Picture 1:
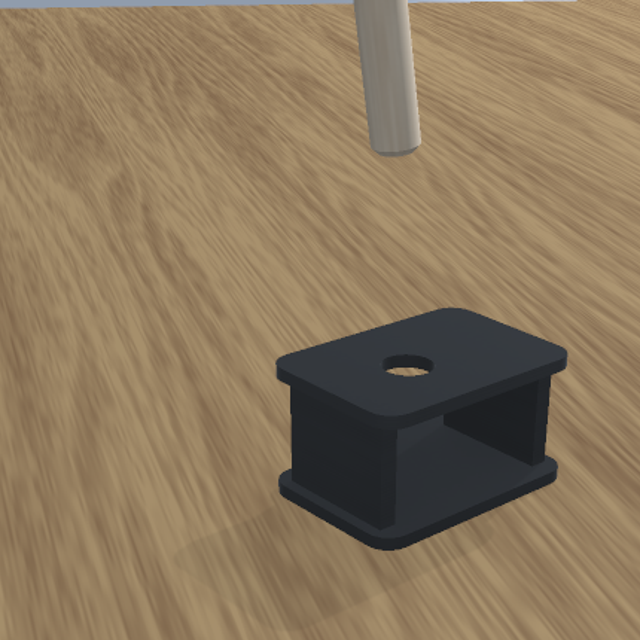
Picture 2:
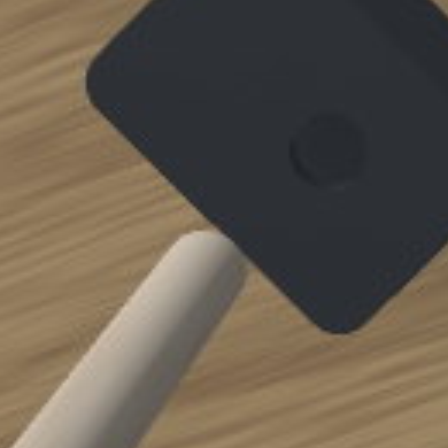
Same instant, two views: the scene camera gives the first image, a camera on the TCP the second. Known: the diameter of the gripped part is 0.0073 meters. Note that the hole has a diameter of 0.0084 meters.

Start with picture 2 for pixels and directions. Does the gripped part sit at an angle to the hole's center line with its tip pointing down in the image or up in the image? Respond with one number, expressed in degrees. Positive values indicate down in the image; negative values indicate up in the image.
-7
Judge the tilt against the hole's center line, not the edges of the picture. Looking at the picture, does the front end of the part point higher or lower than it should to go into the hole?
higher
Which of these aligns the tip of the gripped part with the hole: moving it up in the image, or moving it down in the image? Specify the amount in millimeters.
up, 2.4 mm
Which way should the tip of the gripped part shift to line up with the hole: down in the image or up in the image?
up
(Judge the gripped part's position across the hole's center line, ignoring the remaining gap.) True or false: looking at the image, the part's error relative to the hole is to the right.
False
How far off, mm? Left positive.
1.2 mm
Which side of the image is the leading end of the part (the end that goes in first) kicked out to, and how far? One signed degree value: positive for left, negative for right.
2°
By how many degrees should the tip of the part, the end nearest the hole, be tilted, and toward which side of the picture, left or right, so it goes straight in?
2° to the right
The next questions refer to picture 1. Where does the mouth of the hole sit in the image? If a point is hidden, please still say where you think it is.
[407, 364]
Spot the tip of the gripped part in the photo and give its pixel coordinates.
[396, 151]
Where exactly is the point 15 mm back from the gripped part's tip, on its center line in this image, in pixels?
[384, 42]
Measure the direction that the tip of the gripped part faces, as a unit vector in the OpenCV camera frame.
[0.08, 0.85, 0.53]
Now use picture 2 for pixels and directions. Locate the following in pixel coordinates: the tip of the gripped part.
[210, 264]
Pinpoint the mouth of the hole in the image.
[328, 150]
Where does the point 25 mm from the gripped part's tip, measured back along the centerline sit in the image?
[108, 403]
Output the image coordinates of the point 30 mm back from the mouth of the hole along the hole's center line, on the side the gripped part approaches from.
[230, 231]
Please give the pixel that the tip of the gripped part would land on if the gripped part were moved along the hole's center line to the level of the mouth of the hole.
[317, 173]
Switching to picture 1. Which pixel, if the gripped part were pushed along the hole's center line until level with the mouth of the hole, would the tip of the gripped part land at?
[392, 361]
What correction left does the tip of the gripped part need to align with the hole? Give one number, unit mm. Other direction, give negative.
-2.4
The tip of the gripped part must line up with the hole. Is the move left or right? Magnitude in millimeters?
right, 2.4 mm
